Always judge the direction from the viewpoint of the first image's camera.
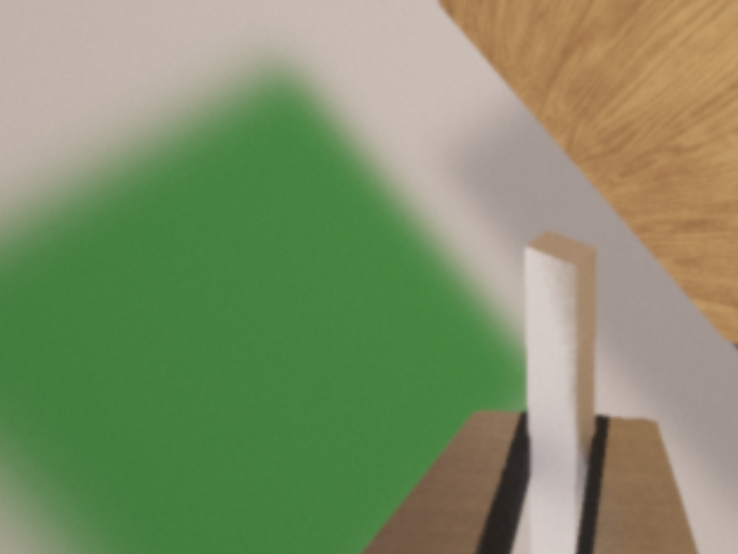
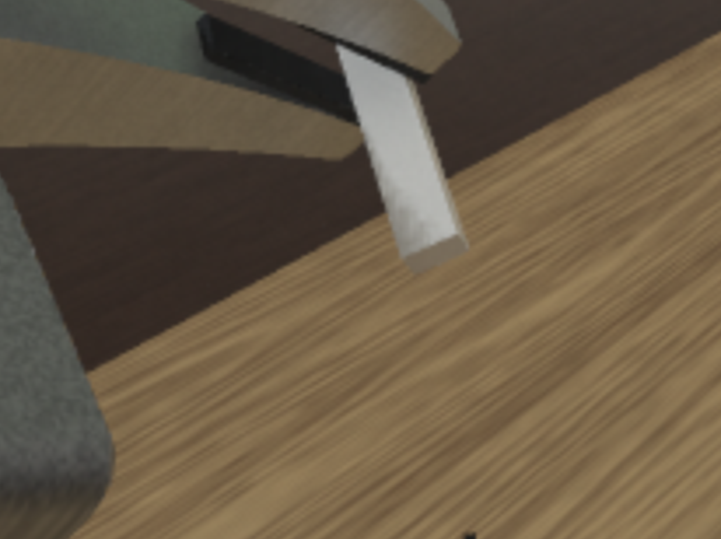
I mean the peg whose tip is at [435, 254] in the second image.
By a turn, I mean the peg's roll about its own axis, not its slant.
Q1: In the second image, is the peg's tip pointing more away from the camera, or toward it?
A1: toward
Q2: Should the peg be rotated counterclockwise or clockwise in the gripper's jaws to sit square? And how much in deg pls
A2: counterclockwise, 26°
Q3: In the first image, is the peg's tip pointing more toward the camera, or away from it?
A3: toward
